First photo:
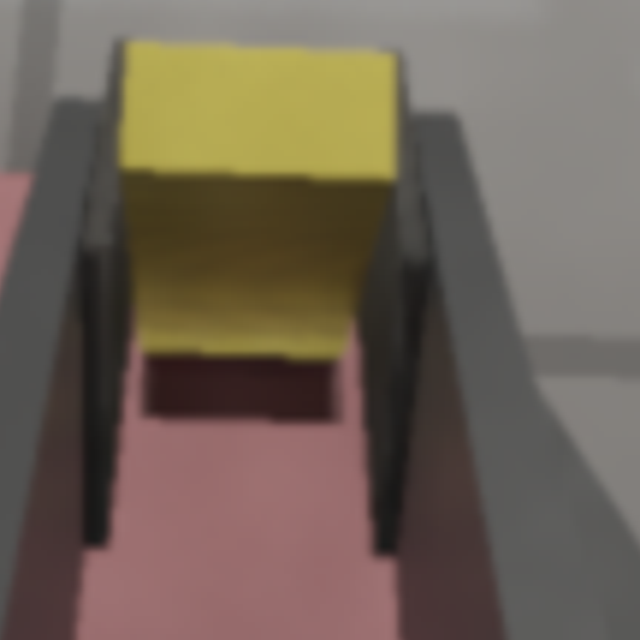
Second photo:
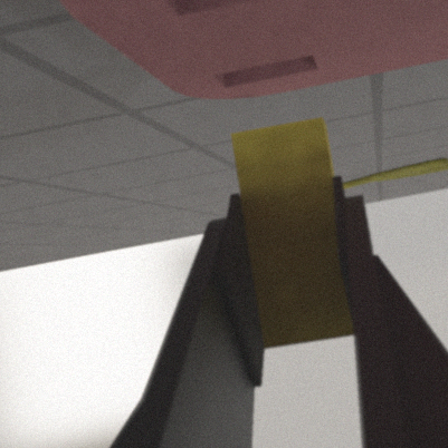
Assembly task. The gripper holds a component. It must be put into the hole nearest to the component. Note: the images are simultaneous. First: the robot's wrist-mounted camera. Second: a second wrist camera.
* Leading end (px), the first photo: [243, 302]
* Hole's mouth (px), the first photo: [242, 368]
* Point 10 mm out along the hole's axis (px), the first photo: [244, 316]
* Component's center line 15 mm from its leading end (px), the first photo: [251, 203]
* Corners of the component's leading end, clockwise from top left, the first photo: [145, 250], [345, 257], [344, 356], [139, 349]
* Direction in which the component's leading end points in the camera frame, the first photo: [-0.05, 0.40, 0.91]
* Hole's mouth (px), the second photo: [267, 72]
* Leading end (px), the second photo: [279, 129]
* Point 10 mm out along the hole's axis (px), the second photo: [282, 153]
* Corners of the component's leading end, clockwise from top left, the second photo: [230, 133], [322, 116], [326, 125], [240, 140]
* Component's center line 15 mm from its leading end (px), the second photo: [299, 250]
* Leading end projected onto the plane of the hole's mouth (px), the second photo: [270, 75]
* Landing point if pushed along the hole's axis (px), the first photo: [243, 338]
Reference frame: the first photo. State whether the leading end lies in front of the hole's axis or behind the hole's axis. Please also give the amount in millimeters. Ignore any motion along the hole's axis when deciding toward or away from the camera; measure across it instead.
Behind, 1.8 mm
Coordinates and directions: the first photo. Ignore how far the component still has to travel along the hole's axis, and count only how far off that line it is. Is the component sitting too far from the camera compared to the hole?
Yes
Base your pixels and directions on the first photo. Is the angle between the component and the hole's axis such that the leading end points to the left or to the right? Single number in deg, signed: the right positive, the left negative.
-1
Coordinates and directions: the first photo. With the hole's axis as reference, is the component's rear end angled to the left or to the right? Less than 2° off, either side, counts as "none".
none
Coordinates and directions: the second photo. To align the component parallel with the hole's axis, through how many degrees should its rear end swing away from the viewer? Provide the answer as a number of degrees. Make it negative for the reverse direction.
0
